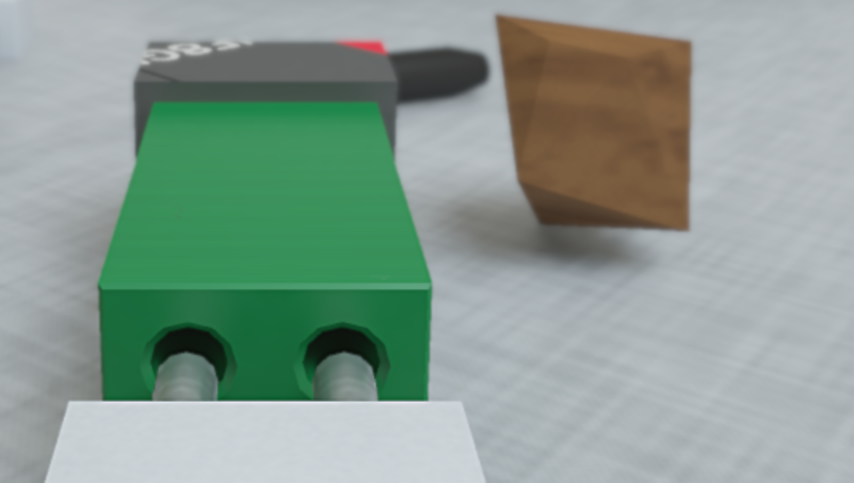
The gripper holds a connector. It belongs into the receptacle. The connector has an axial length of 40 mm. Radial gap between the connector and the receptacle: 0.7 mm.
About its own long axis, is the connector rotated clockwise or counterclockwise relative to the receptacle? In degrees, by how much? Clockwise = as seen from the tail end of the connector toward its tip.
0.0°
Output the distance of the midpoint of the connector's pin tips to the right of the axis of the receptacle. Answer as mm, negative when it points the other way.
0
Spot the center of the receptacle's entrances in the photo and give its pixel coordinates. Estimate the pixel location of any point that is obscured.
(265, 366)
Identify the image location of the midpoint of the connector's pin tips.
(265, 381)
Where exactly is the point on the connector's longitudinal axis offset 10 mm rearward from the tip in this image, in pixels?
(265, 451)
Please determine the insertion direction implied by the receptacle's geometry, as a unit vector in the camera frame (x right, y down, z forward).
[0.00, -0.27, 0.96]
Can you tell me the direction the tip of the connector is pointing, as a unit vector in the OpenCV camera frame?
[0.00, -0.27, 0.96]
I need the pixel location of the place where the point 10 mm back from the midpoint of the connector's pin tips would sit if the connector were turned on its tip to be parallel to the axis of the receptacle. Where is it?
(265, 451)
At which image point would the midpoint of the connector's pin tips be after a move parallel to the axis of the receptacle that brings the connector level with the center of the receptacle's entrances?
(265, 365)
